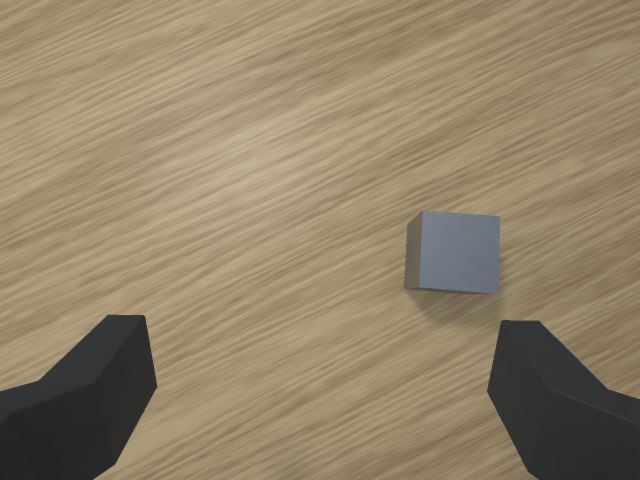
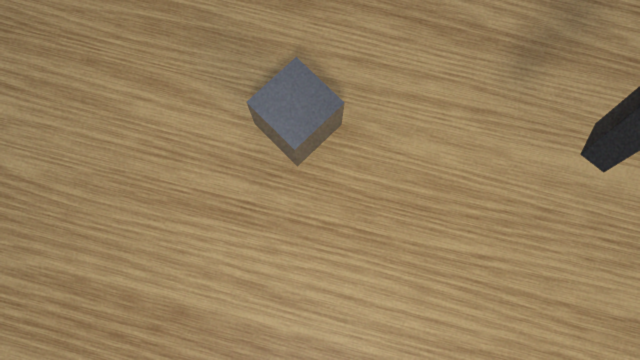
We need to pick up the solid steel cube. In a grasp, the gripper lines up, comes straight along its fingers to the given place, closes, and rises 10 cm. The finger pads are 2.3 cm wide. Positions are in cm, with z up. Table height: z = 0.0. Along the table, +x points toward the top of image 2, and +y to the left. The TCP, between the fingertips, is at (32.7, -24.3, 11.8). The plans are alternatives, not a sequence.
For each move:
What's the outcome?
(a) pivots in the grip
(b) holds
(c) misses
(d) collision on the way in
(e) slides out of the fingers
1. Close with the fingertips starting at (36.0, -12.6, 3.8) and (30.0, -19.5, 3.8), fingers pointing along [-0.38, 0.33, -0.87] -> b
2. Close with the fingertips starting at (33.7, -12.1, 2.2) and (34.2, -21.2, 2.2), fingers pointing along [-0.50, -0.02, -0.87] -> b
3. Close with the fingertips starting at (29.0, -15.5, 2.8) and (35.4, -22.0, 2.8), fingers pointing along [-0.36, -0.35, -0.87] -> b
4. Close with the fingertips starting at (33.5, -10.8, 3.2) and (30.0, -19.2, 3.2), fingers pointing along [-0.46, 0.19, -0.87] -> e
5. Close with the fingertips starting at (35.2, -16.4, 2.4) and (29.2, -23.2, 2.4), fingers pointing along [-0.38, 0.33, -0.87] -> d
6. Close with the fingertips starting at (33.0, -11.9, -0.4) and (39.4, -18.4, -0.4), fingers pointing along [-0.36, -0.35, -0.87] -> d
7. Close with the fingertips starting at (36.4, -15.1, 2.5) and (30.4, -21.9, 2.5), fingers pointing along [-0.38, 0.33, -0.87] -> b
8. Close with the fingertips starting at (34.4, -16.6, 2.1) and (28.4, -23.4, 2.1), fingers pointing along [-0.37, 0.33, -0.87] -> d
